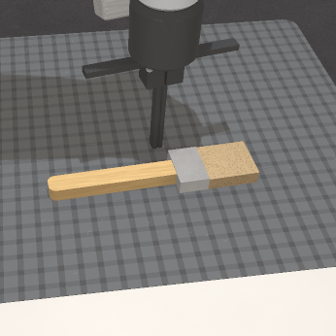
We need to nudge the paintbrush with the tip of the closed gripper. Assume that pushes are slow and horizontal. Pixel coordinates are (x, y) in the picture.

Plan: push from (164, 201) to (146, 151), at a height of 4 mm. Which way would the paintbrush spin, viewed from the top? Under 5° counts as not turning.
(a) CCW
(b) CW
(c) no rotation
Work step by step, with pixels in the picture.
In the picture, it goes mostly up.
The center of mass is at (170, 172).
The push's line passes left of the center of mass.
Pushing up, left of the center of mass, turns it clockwise.
Answer: b
